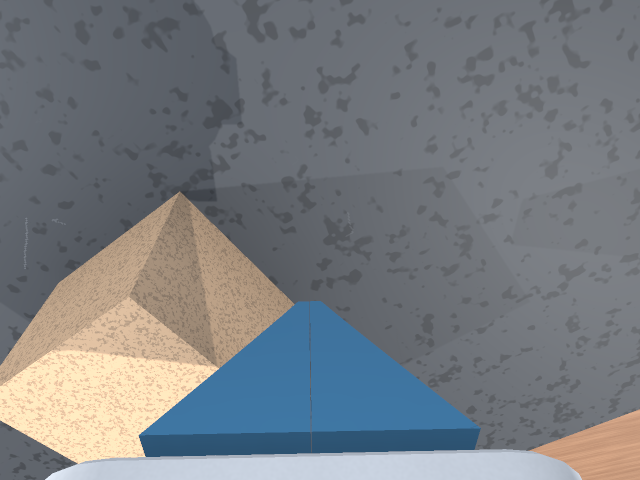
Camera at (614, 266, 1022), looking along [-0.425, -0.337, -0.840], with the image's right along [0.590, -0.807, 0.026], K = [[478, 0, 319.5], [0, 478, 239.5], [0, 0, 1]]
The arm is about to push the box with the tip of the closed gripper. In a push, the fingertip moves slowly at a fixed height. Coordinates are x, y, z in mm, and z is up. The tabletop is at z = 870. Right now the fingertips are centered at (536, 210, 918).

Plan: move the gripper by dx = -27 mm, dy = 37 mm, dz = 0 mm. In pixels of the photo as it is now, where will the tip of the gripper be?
(151, 325)

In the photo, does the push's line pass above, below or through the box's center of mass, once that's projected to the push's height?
Above it

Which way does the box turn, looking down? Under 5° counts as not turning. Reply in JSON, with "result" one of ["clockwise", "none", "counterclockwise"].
{"result": "counterclockwise"}

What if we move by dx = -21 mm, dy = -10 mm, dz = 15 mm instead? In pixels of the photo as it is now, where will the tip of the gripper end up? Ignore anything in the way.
(298, 415)

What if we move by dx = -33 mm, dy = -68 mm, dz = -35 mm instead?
(393, 380)

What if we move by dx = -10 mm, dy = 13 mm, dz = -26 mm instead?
(261, 271)
